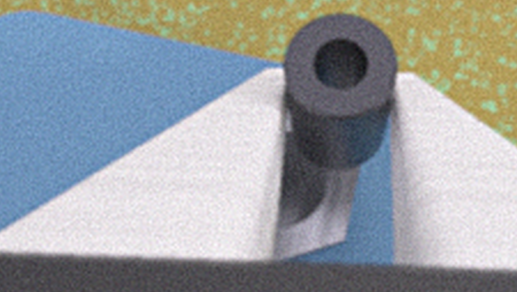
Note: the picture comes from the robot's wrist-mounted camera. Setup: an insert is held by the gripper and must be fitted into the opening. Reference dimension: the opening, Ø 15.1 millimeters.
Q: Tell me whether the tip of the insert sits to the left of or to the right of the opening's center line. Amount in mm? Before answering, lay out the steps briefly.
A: Tip at x=338, y=123, opening at x=277, y=178
Gap along the axis ≈ 4.4 mm
Pushed straight in, it lands at x=338, y=132
Its miss has a component of 63.4 px to the right
Scale that way ≈ 6.67 px/mm
Offset = 63.4 / 6.67 = 9.5 mm
Final answer: 9.5 mm right
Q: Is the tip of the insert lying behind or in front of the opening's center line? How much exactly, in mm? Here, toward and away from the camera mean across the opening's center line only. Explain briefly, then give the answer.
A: Tip at x=338, y=123, opening at x=277, y=178
Gap along the axis ≈ 4.4 mm
Pushed straight in, it lands at x=338, y=132
Its miss has a component of 40.8 px away from the viewer
Scale that way ≈ 6.44 px/mm
Offset = 40.8 / 6.44 = 6.3 mm
Final answer: 6.3 mm behind
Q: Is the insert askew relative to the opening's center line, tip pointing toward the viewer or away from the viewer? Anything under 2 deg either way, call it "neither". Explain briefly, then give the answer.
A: Tip at x=338, y=123
20 mm back along its center line: x=340, y=73
If it were straight, that would be at x=340, y=72
The difference has a component of 1.2 px toward the viewer
At about 7.37 px/mm, that's 1.2 / 7.37 = 0.2 mm
Its top leans asin(0.2 / 20) = 1° that way, so its tip points away from the viewer
Final answer: neither
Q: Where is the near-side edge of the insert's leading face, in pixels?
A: x=342, y=170
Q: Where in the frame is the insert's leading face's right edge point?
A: x=386, y=120
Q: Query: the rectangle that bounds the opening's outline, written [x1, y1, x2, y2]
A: [226, 129, 328, 229]
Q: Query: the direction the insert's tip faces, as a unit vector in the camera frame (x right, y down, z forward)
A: [-0.02, 0.40, 0.92]
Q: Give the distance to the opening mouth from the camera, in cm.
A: 13.1 cm
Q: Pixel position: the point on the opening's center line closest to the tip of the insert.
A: x=276, y=170
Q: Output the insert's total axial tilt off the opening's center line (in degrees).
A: 0
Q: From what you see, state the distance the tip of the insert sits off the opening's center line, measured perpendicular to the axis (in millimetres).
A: 11.4
